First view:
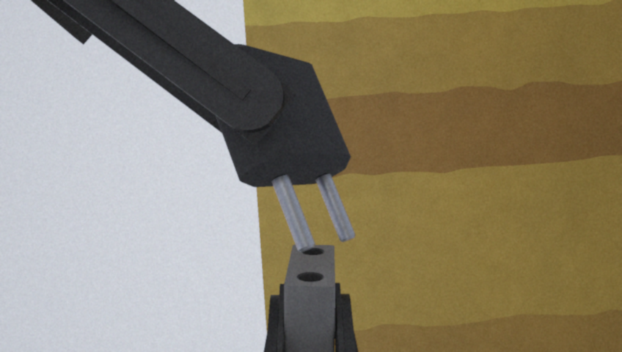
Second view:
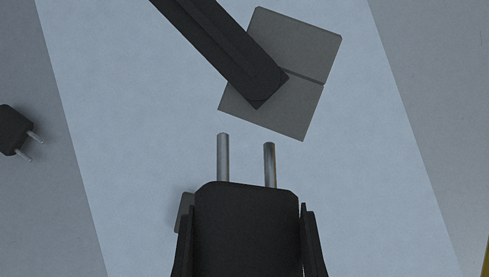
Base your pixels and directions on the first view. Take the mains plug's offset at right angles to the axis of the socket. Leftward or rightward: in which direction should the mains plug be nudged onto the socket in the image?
Leftward
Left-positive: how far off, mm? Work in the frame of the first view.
-4 mm
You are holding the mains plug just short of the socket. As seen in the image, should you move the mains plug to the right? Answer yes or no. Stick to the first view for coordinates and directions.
No
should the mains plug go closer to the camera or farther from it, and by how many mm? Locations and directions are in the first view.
farther from the camera, 3 mm
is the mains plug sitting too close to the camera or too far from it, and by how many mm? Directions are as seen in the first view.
too close to the camera, 3 mm
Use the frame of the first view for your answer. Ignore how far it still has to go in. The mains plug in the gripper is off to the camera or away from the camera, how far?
To the camera, 3 mm.
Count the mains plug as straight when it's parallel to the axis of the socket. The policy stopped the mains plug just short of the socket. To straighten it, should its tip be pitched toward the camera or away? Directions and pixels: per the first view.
Its tip should be pitched away from the camera.
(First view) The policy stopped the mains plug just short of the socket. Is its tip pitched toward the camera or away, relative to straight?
Its tip is pitched toward the camera.
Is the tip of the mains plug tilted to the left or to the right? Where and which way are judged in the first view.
The tip is tilted to the right.
